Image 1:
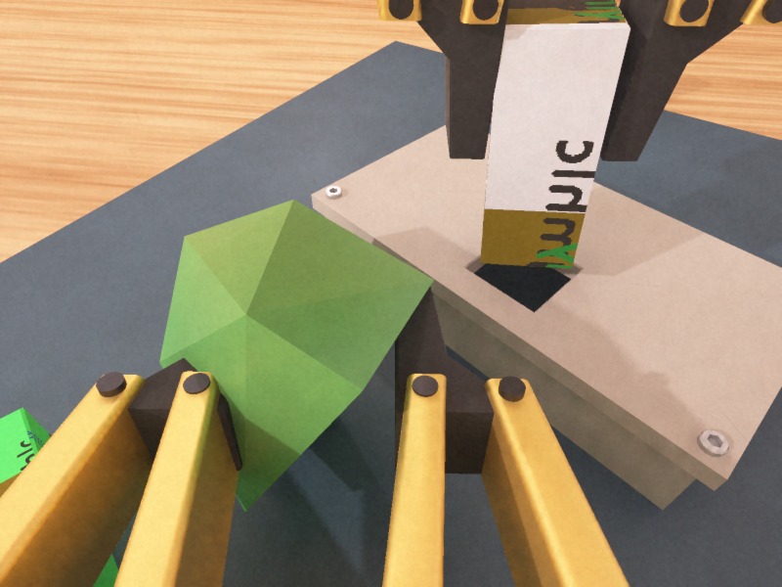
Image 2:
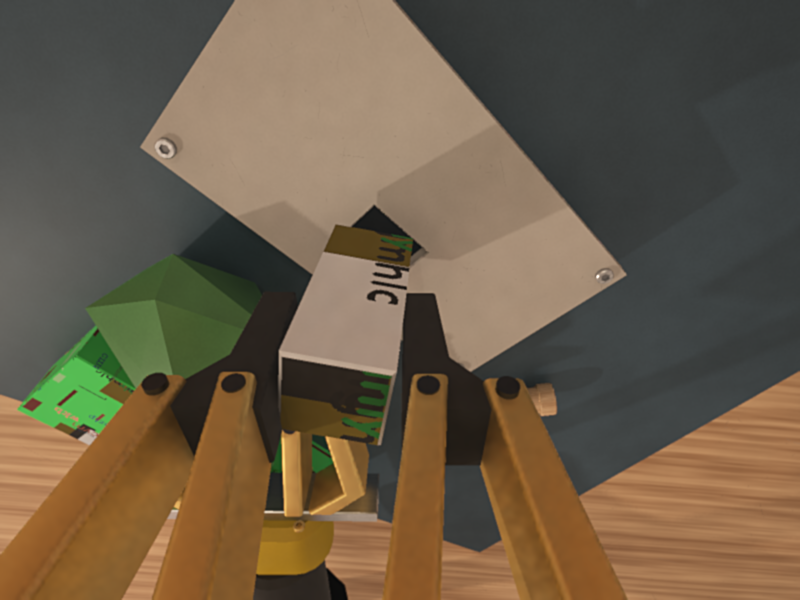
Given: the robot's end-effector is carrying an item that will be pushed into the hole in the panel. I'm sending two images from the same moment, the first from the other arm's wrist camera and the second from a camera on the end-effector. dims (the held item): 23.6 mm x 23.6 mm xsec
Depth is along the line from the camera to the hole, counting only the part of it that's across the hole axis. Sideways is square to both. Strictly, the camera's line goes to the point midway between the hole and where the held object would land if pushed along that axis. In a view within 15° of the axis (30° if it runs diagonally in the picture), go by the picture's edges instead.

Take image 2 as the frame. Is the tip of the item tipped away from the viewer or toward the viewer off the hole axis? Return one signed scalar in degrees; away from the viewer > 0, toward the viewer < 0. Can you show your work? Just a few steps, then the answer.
If it were straight, the item would be seen about 34° from end-on
It's seen about 31° from end-on
Its rear end leans 34 - 31 = 3° toward the viewer, so its tip points away from the viewer
Answer: 3
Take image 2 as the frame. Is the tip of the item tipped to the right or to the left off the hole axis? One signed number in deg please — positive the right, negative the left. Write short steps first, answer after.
Tip at (370, 263)
50 mm back along its center line: (340, 374)
If it were straight, that would be at (355, 384)
The difference has a component of 15.9 px to the left
At about 4.39 px/mm, that's 15.9 / 4.39 = 3.6 mm
Its rear end leans asin(3.6 / 50) = 4° that way, so its tip points to the right
Answer: 4
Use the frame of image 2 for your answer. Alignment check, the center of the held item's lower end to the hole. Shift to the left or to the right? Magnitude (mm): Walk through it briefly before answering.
Tip at (370, 263), hole at (376, 252)
Gap along the axis ≈ 8.9 mm
Pushed straight in, it lands at (371, 248)
Its miss has a component of 4.8 px to the left
Scale that way ≈ 3.02 px/mm
Offset = 4.8 / 3.02 = 1.6 mm
Answer: 1.6 mm right
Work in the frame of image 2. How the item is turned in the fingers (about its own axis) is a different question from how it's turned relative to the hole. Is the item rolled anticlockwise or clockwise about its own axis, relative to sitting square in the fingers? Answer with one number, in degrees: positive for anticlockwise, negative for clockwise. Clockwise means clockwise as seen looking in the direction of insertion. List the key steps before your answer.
Across its tip, its midline runs from (335, 257) to (404, 269)
Square in the fingers, that would run from (335, 261) to (404, 264)
So it's rolled about 9° clockwise
Answer: -9
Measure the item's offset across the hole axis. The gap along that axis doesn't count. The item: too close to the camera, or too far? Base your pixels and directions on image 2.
Too close
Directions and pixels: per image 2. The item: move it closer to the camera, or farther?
Farther
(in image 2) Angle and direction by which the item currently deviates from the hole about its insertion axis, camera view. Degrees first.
36° counterclockwise
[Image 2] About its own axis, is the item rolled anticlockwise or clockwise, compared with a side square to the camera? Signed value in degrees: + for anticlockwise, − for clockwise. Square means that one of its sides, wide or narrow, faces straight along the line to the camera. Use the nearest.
6
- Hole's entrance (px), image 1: (523, 267)
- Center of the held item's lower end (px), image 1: (524, 241)
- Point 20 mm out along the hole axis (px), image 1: (538, 212)
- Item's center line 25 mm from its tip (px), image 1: (536, 160)
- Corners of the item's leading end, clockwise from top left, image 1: (485, 216), (562, 220), (568, 268), (482, 263)
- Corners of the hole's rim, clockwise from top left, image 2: (325, 252), (374, 205), (427, 252), (377, 293)
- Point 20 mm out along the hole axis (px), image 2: (372, 288)
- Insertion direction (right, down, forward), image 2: [0.02, -0.62, 0.78]
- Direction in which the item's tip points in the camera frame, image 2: [0.08, -0.57, 0.82]
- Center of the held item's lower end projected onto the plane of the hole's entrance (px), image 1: (518, 264)
